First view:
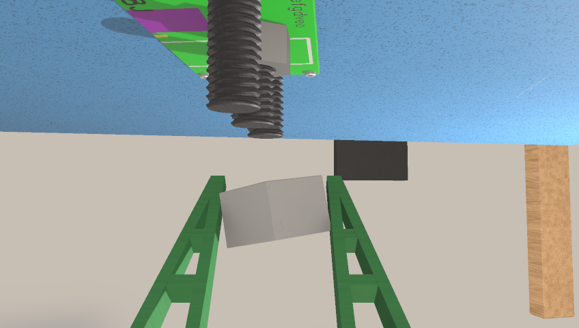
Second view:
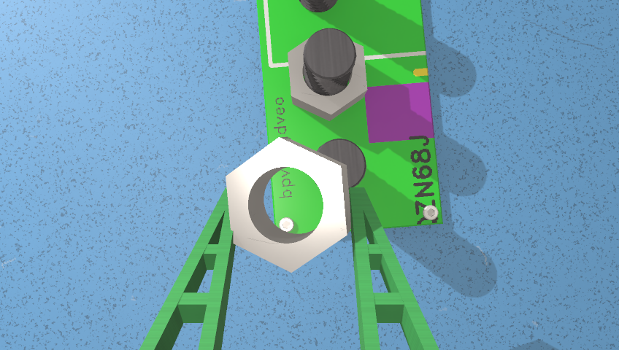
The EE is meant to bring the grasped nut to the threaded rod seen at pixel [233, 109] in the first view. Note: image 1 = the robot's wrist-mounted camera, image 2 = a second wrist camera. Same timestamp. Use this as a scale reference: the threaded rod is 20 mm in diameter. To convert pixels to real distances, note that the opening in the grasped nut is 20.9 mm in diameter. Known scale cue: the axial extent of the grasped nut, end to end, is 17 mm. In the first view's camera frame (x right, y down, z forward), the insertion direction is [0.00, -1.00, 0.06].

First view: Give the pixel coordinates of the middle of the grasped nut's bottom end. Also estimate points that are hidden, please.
(273, 186)

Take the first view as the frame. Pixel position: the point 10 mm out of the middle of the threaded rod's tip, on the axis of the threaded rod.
(233, 136)

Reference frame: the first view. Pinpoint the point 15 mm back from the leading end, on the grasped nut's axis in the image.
(281, 232)

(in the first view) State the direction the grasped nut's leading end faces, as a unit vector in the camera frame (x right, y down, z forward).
[-0.16, -0.98, 0.15]

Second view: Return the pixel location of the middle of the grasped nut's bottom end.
(297, 199)

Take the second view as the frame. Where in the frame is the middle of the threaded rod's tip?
(339, 164)

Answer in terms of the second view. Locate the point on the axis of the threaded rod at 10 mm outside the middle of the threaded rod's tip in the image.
(341, 162)

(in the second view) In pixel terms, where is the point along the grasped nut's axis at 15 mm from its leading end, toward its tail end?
(286, 204)

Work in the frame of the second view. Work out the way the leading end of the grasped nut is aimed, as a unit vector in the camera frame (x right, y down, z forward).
[0.16, -0.03, 0.99]

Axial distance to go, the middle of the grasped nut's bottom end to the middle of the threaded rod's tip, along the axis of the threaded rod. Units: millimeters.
27.8 mm

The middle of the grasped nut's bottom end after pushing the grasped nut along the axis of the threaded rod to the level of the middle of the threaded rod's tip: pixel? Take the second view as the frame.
(299, 200)

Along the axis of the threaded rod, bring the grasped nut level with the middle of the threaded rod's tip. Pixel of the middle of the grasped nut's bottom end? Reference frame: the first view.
(273, 101)

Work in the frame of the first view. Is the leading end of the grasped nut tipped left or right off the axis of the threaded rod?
left

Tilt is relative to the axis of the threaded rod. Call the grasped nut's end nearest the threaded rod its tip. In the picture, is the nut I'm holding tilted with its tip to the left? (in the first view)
Yes

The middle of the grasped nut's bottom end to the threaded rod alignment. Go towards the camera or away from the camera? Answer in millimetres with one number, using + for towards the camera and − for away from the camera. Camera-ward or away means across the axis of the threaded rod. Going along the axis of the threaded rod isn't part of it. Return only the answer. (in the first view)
-14.0

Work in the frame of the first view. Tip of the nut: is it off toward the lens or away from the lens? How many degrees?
Away from the lens, 6°

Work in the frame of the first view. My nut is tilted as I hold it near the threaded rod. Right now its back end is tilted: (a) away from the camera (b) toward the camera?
b
